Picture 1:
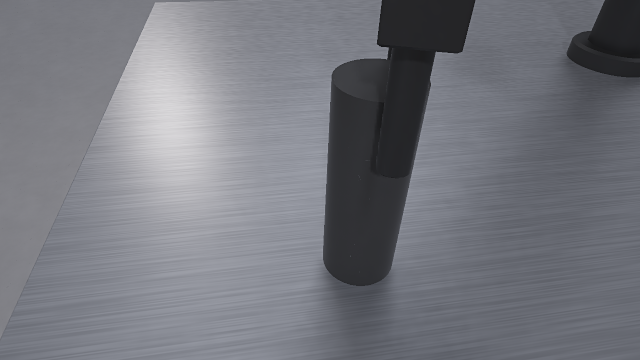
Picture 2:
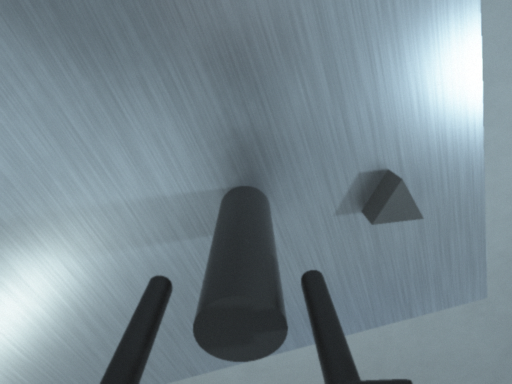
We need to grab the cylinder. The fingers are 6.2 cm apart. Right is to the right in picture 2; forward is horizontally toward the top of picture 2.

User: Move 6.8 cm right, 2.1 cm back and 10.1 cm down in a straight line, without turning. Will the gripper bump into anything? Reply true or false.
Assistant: true
